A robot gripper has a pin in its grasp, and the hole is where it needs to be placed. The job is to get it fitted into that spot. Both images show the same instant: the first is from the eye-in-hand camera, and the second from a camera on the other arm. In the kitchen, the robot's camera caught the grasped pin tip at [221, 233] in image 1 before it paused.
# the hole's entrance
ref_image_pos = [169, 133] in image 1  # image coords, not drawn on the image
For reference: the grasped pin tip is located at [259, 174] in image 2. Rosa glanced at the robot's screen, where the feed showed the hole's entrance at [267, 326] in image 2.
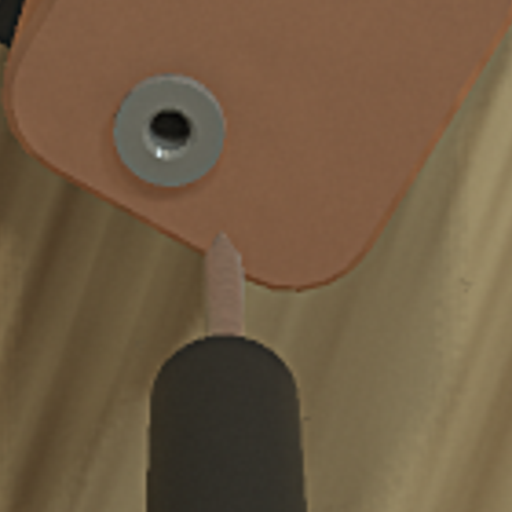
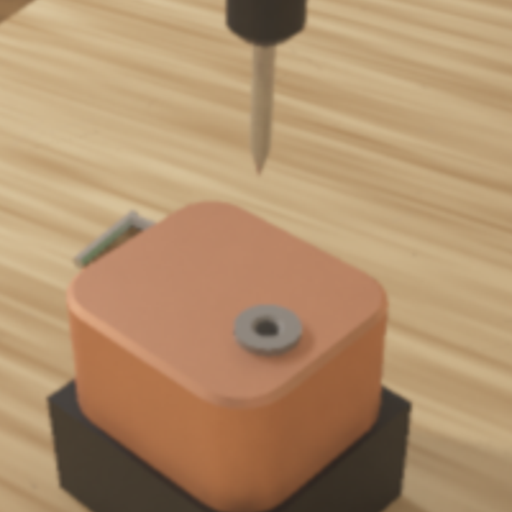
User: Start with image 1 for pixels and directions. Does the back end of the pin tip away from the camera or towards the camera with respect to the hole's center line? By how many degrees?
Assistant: away, 1.3°

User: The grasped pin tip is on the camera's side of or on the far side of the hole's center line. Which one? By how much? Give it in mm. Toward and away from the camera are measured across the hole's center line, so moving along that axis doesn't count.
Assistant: camera's side, 3 mm

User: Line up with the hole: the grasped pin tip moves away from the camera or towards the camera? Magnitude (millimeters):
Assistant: away, 3 mm

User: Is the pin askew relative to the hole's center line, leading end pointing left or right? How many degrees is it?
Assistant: left, 2.0°

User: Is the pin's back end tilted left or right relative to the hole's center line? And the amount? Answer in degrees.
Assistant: right, 2.0°
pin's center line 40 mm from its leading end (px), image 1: [226, 500]
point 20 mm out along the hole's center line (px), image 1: [159, 224]
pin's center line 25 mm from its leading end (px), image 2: [264, 36]
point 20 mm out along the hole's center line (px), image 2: [268, 235]
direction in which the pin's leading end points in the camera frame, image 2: [0.04, 0.78, 0.63]
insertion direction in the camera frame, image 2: [0.07, 0.76, 0.65]
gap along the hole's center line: 27 mm
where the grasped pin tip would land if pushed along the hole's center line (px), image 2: [258, 301]
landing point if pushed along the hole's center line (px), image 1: [228, 108]

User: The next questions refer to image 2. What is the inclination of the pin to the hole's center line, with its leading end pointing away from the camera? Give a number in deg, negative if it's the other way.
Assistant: -1.5

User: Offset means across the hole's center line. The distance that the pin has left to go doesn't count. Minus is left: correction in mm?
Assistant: 2 mm

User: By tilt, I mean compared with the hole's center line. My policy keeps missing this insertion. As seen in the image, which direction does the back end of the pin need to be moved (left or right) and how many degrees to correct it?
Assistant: Left, 1.8 degrees

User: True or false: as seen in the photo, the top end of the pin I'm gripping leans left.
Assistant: False
